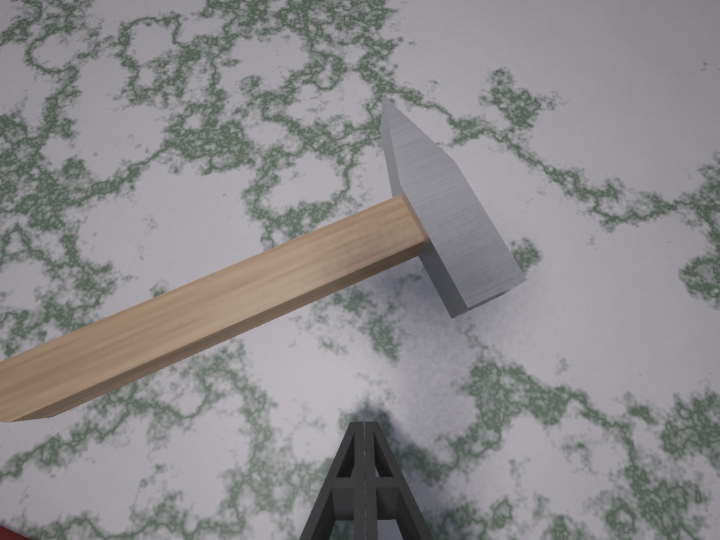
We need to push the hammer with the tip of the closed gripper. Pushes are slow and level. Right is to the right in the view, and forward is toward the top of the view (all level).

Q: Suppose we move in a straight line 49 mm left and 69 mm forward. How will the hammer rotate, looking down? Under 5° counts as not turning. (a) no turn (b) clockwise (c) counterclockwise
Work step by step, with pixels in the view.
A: The push goes from (364, 436) to (238, 245).
In the view, it goes mostly up.
The center of mass is at (419, 227).
The push's line passes left of the center of mass.
Pushing up, left of the center of mass, turns it clockwise.
Answer: b

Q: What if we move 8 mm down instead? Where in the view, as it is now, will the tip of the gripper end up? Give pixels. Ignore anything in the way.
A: (364, 433)

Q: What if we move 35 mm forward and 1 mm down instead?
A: (363, 333)

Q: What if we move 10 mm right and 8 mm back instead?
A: (395, 461)

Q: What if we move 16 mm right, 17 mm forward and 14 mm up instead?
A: (413, 383)
